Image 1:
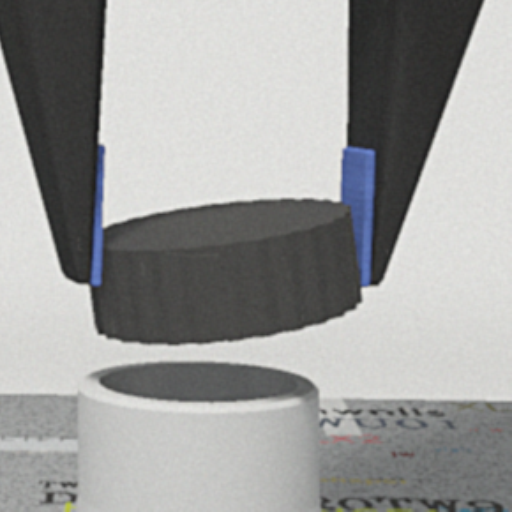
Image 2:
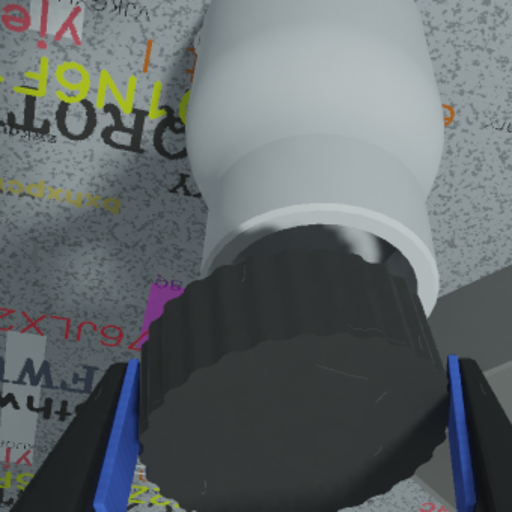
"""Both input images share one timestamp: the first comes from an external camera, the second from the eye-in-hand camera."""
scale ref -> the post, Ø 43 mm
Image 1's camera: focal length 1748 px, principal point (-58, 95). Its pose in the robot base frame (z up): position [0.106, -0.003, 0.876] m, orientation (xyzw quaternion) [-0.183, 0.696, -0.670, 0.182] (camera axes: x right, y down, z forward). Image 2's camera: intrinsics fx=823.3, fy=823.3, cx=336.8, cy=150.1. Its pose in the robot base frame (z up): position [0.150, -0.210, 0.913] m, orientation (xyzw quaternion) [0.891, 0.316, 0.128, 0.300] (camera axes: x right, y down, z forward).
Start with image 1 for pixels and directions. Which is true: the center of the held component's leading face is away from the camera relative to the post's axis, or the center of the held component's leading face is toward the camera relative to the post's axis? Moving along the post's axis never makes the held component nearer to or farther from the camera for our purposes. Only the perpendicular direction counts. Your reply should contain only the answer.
away

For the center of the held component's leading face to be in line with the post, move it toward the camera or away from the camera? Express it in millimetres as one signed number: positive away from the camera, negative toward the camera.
-1.8

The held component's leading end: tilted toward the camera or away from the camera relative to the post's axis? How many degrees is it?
3° away

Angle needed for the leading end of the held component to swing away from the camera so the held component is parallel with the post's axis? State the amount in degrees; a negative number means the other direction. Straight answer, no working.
-3

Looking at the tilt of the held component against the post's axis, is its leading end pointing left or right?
right

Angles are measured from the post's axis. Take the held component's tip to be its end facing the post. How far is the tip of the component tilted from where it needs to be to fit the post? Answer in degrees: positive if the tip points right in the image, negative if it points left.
+7°

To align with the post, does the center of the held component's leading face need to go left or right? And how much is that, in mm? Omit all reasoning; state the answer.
5.4 mm left
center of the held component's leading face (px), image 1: (227, 312)
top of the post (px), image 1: (197, 382)
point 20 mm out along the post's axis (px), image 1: (196, 271)
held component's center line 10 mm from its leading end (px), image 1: (219, 257)
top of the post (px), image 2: (319, 296)
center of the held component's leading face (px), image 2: (287, 352)
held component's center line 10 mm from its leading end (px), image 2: (295, 403)
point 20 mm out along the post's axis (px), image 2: (322, 390)
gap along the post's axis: 12.4 mm
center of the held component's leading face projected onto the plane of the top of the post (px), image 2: (288, 296)
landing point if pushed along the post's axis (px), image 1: (227, 380)

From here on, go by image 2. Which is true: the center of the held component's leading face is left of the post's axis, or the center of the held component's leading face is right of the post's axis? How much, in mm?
5.7 mm left
